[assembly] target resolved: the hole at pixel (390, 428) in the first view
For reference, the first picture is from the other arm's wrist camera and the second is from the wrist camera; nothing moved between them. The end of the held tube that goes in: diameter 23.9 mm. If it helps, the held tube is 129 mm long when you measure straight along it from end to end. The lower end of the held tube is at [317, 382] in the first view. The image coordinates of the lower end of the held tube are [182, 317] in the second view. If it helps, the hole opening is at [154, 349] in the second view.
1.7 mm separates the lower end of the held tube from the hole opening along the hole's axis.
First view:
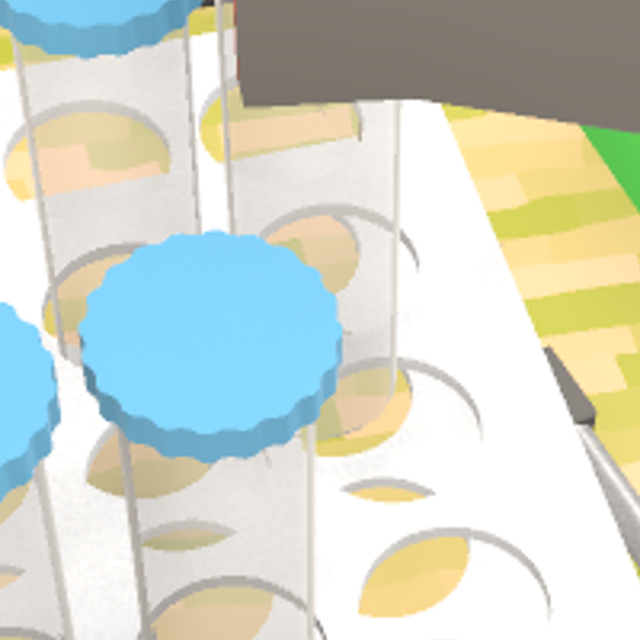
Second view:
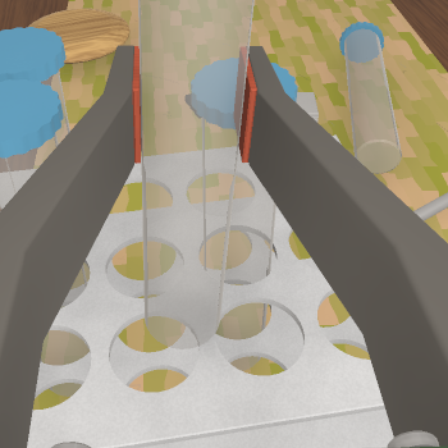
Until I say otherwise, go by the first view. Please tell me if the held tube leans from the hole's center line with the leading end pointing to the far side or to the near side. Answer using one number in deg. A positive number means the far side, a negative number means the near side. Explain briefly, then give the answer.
If it were straight, the held tube would be seen about 39° from end-on
It's seen about 42° from end-on
Its back end leans 42 - 39 = 3° to the far side, so its leading end points to the near side
=> -3

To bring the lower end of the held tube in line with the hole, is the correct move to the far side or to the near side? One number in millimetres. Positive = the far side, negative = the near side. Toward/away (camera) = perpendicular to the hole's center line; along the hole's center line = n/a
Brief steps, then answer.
The first view: leading end at [317, 382], hole at [390, 428]
The second view: leading end at [182, 317], hole at [154, 349]
Let g be the gap along the axis, d the offset away from the first view's camera, and s the offset to the right in the first view
s ≈ -11.3 mm
In the first view it looks 6.3 mm out along the axis: 0.61 g + 0.79 d + 0.02 s = 6.3
In the second view it looks 9.9 mm across the axis (right is positive): 0.96 d - 0.29 s = 9.9
Solving: g = 1.8 mm, d = 6.9 mm
=> -6.9

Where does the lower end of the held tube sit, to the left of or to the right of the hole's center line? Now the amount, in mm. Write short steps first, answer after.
Leading end at [317, 382], hole at [390, 428]
Gap along the axis ≈ 1.7 mm
Pushed straight in, it lands at [317, 389]
Its miss has a component of 74.2 px left
Scale that way ≈ 6.58 px/mm
Offset = 74.2 / 6.58 = 11.3 mm
=> 11.3 mm left
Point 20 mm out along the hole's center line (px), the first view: [394, 342]
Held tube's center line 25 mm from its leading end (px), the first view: [315, 265]
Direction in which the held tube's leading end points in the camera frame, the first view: [0.00, 0.60, 0.80]
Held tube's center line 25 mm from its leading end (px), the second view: [184, 265]
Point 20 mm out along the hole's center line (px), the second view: [149, 309]
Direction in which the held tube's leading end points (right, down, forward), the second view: [-0.03, 0.79, 0.61]
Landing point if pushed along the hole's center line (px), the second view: [182, 320]
